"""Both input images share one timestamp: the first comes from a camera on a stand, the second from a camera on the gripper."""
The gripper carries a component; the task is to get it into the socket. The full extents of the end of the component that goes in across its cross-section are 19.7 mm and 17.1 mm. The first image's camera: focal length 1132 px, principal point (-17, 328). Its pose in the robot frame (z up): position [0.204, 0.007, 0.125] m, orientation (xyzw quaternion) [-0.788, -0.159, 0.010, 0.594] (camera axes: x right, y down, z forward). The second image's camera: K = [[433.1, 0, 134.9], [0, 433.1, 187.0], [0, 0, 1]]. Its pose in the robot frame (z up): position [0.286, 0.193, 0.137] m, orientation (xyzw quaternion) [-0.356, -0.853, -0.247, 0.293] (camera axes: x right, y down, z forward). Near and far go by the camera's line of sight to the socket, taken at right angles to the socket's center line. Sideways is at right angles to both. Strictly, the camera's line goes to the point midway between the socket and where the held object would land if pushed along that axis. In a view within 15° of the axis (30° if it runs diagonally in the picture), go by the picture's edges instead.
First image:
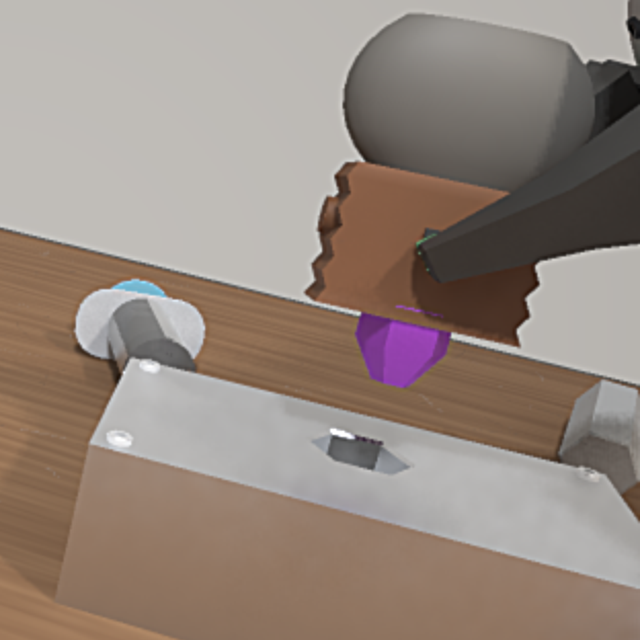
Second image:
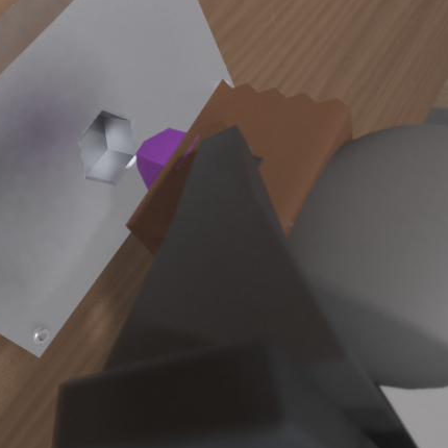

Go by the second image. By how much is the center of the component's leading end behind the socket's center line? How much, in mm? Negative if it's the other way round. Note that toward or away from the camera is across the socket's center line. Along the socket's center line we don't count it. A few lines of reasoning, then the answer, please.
The second image: tip at (145, 155), socket at (110, 147)
The first image: tip at (389, 382), socket at (360, 451)
Let g be the gap along the axis, d the offset away from the second image's camera, and s the offset downward in the second image
s ≈ -0.3 mm
In the second image it looks 9.4 mm out along the axis: 0.65 g + 0.76 d = 9.4
In the first image it looks 16.3 mm out along the axis: 0.95 g + 0.24 d + 0.21 s = 16.3
Solving: g = 18.0 mm, d = -3.0 mm
=> -3.0

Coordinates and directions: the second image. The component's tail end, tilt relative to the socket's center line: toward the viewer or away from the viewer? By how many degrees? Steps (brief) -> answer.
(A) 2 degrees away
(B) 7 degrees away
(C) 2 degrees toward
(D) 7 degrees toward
If it were straight, the component would be seen about 45° from end-on
It's seen about 52° from end-on
Its tail end leans 52 - 45 = 7° away from the viewer, so its tip points toward the viewer
=> B

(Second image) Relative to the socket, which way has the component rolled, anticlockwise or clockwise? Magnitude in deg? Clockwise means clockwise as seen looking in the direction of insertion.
Anticlockwise, 5 degrees

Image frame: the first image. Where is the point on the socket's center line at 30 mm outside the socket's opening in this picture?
(397, 327)

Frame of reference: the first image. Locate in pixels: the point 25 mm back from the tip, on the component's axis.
(420, 272)

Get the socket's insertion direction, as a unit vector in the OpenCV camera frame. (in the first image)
[-0.17, 0.94, 0.29]

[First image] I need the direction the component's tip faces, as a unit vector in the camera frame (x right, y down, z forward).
[-0.21, 0.96, 0.16]

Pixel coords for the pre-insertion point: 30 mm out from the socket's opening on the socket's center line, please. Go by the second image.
(186, 165)

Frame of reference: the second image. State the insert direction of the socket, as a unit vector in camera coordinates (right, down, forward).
[-0.68, -0.21, 0.71]

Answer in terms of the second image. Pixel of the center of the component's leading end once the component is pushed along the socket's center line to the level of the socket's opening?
(102, 145)

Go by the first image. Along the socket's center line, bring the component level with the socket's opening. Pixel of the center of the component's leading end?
(367, 456)
